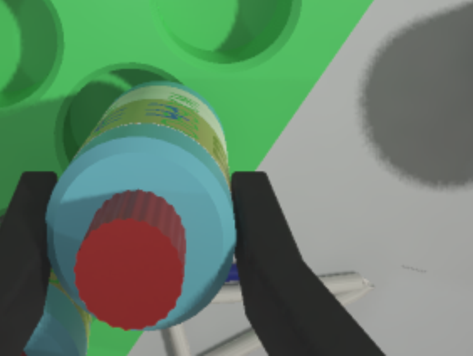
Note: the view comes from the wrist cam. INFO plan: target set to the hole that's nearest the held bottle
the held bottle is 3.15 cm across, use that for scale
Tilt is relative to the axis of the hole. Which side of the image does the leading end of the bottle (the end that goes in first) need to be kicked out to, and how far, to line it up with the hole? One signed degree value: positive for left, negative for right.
6°
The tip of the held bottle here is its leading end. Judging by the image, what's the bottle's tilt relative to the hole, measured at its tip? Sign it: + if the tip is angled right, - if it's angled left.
6°
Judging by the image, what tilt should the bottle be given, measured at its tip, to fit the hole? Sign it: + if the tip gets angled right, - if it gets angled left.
-6°
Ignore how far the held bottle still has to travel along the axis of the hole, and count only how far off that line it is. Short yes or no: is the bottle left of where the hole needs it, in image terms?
No
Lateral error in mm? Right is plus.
8.1 mm
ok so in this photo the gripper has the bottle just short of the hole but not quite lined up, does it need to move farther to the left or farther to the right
farther to the left
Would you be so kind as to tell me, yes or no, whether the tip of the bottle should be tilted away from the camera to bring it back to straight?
No
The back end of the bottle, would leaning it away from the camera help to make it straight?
Yes
